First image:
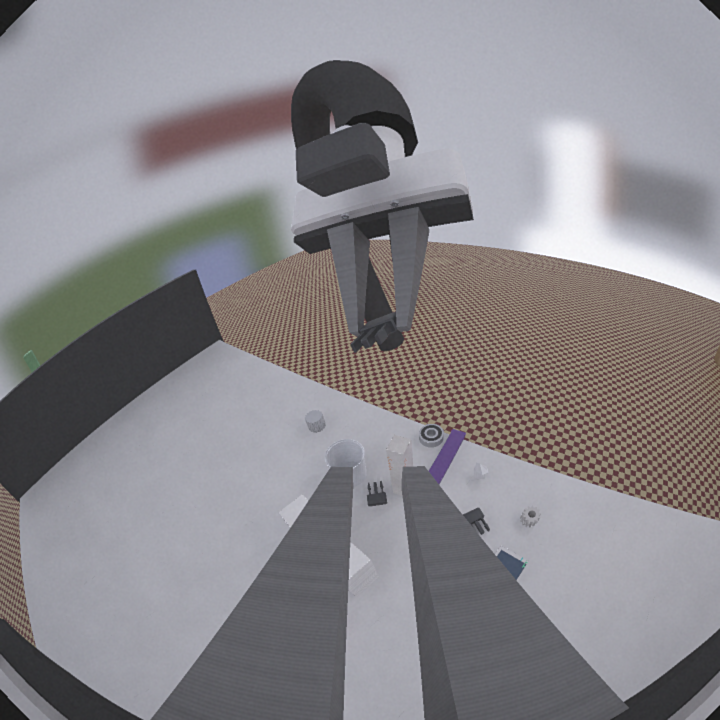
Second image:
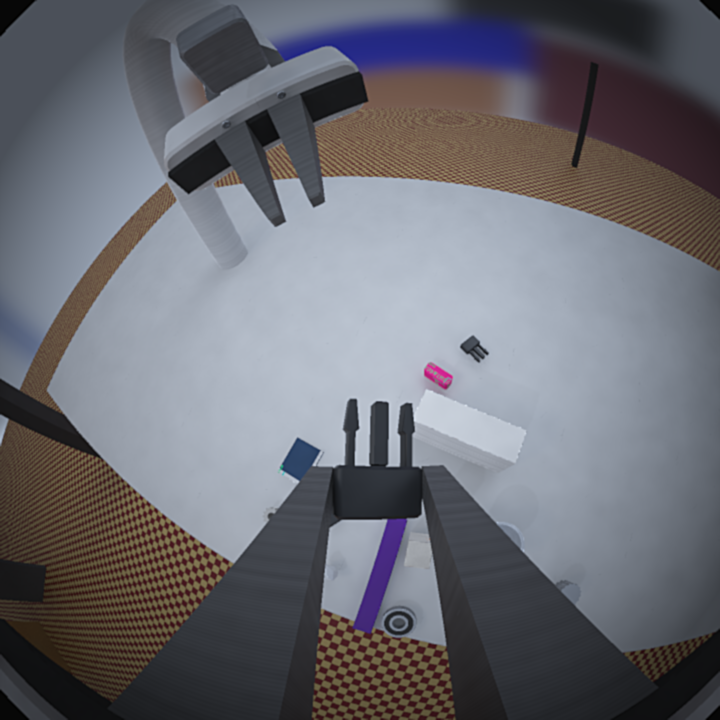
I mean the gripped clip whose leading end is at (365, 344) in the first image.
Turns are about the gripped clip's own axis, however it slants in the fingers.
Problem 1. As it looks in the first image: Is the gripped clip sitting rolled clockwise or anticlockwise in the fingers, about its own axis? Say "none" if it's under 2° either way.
anticlockwise
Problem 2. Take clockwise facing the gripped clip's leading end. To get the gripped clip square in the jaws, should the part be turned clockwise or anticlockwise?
clockwise
